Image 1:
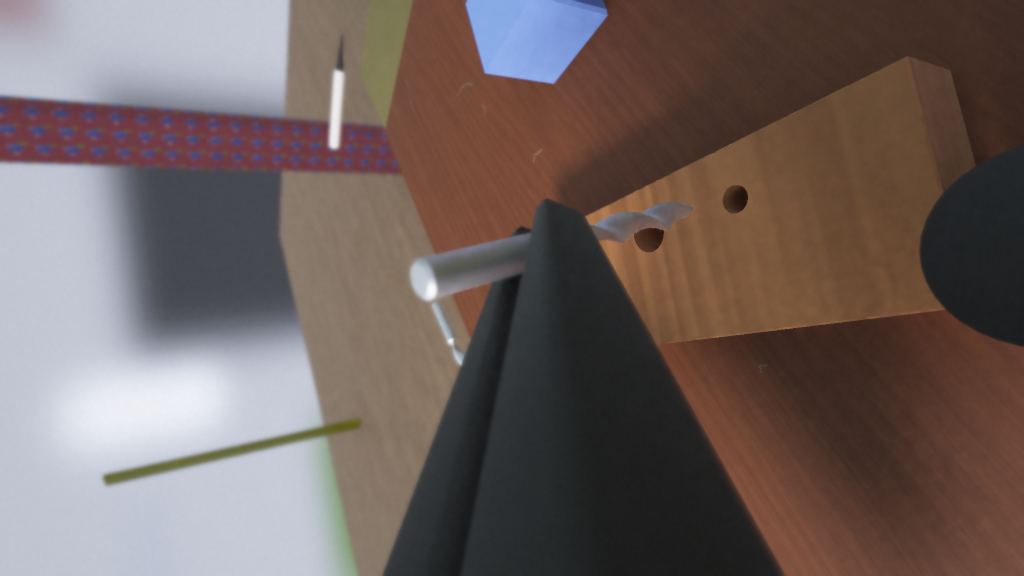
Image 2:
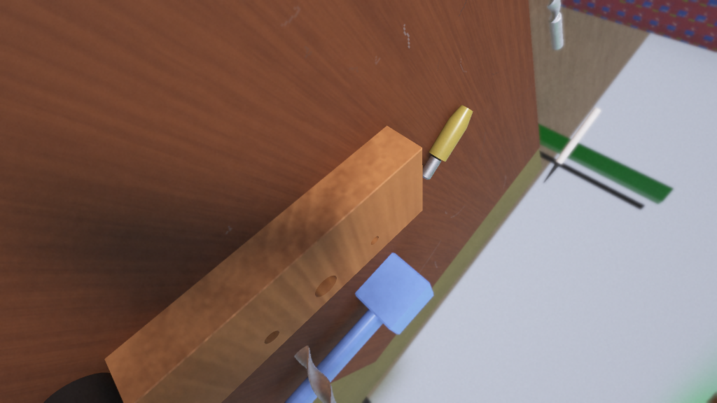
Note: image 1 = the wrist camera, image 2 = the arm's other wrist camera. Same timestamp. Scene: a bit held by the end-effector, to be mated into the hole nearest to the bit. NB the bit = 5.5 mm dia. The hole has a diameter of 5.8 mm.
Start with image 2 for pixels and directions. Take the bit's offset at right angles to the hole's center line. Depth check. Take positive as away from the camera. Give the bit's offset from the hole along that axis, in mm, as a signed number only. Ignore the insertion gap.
-1.8

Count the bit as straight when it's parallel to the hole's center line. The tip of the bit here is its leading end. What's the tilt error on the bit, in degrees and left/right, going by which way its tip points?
8° right

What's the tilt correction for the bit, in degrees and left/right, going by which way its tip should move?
8° left

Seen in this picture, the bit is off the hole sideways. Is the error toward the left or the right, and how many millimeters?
Toward the right, 4.5 mm

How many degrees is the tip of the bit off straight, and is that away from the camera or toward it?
9°, away from the camera
